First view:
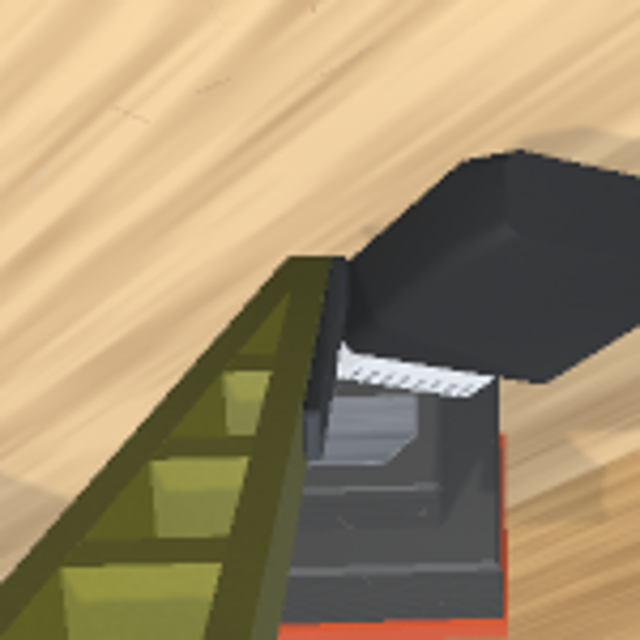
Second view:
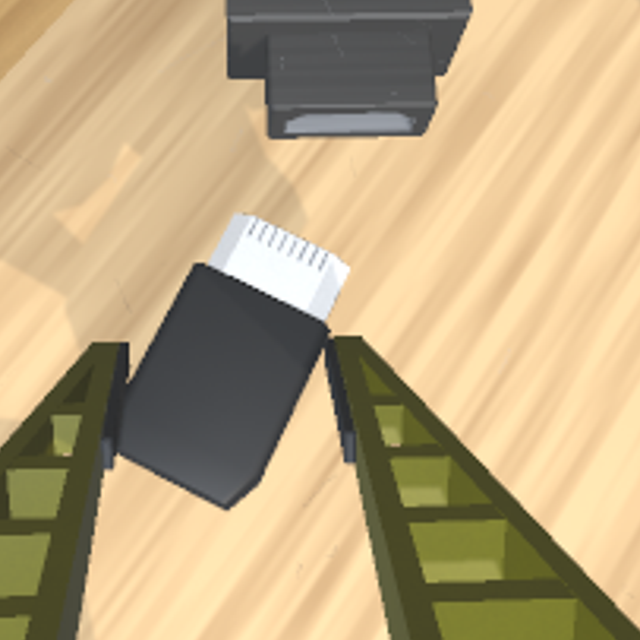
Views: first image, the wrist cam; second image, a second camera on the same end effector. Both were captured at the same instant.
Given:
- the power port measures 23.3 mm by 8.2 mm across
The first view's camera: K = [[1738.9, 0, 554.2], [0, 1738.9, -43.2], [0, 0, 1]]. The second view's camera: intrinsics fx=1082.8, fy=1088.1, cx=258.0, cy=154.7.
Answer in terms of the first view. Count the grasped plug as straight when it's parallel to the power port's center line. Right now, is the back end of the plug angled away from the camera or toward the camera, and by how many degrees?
Toward the camera, 10 degrees

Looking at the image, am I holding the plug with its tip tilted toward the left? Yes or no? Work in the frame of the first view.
Yes

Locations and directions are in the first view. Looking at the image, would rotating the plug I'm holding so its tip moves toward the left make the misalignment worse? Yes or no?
Yes

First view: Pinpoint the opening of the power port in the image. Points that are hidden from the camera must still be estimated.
(319, 431)

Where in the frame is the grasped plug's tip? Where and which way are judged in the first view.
(403, 357)

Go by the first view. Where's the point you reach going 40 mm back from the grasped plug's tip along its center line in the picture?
(574, 229)

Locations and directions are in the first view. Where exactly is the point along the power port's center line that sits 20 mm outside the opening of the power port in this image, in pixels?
(303, 367)

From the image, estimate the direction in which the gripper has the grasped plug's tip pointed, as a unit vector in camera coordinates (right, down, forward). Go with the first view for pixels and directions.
[-0.48, 0.48, 0.73]

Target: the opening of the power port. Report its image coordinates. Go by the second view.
(350, 123)

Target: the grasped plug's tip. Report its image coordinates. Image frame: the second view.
(292, 241)

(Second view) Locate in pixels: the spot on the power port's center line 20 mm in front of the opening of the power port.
(356, 227)

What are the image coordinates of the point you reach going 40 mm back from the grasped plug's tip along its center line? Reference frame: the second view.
(186, 449)

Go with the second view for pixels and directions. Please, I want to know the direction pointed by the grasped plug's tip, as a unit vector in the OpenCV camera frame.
[0.44, -0.81, 0.39]

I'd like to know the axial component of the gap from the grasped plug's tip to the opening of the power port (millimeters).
22.3 mm

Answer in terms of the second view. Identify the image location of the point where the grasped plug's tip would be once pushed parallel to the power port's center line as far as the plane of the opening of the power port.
(287, 124)

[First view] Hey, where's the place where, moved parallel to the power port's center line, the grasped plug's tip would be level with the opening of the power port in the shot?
(413, 428)

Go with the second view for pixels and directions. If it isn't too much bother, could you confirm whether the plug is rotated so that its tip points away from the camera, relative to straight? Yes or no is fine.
Yes

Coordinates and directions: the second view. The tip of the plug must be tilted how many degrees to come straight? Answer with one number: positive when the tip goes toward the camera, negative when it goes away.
+7°
